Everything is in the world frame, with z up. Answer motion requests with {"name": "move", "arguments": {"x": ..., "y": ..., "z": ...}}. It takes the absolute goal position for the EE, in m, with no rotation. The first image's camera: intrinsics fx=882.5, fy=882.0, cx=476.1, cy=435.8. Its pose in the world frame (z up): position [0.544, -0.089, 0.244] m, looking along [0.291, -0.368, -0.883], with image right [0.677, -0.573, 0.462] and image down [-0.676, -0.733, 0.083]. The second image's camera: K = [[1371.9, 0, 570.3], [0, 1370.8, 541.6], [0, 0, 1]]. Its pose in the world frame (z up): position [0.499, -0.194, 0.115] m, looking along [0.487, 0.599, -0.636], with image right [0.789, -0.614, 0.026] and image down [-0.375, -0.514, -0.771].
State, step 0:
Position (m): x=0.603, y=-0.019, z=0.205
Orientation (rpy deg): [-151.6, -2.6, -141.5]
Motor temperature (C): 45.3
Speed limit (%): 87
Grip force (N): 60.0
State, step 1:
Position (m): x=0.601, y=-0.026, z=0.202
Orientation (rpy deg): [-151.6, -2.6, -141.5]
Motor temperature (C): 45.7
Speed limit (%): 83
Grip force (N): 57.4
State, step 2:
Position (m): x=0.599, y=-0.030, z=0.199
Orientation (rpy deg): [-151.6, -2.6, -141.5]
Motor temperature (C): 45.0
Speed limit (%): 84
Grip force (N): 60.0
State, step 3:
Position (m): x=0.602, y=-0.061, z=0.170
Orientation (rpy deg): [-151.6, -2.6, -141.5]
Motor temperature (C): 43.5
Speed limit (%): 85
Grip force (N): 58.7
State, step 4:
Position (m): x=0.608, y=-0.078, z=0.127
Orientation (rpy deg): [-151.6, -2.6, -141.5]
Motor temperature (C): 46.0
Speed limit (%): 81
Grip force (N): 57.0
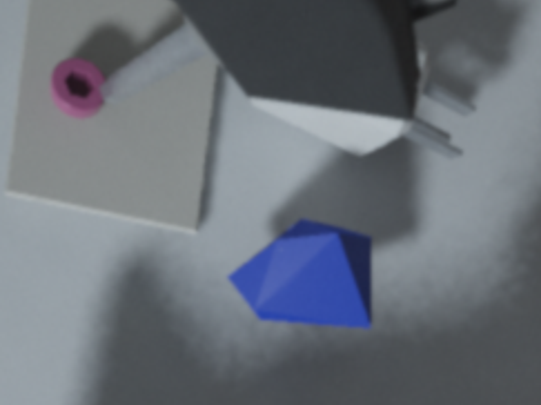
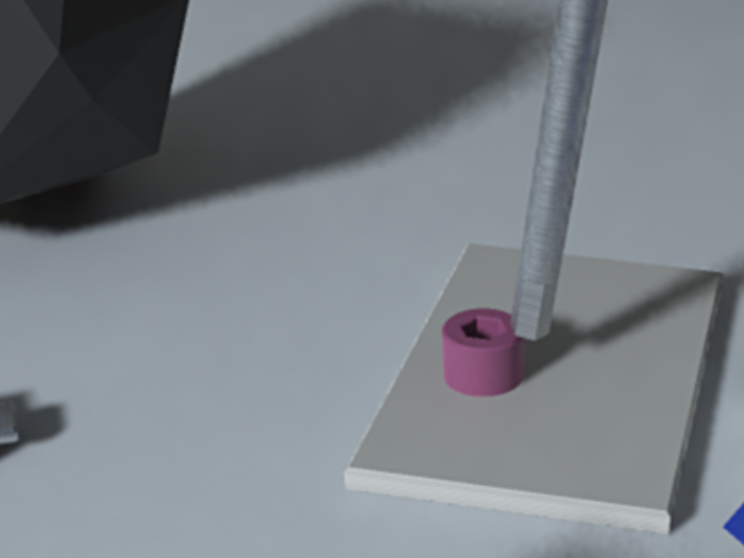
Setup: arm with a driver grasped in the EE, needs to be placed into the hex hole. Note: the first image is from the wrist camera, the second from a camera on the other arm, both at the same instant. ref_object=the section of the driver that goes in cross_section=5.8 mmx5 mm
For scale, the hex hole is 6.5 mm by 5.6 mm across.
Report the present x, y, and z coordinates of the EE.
x=0.608, y=-0.078, z=0.127
